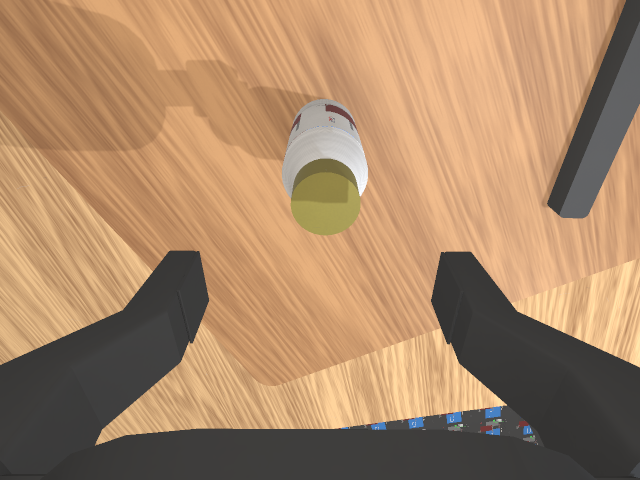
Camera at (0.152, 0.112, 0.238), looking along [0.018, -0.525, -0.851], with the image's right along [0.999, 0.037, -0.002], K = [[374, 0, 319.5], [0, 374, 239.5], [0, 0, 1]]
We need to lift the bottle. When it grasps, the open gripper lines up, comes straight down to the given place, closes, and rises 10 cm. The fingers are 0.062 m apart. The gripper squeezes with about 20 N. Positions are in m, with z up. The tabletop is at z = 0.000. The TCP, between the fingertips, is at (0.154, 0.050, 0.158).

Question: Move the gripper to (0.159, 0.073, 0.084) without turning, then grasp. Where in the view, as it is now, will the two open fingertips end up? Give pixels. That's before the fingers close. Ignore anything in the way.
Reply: (257, 121) and (410, 122)

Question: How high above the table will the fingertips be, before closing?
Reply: 0.084 m

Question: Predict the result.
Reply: The fingers miss it, and close on air.

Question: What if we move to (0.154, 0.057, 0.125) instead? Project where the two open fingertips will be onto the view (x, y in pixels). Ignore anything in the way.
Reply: (228, 201) and (413, 202)

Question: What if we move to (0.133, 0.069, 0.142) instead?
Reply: (136, 186) and (358, 187)

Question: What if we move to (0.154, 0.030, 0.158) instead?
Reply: (213, 331) and (421, 332)

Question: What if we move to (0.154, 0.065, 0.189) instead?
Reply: (147, 318) and (498, 319)
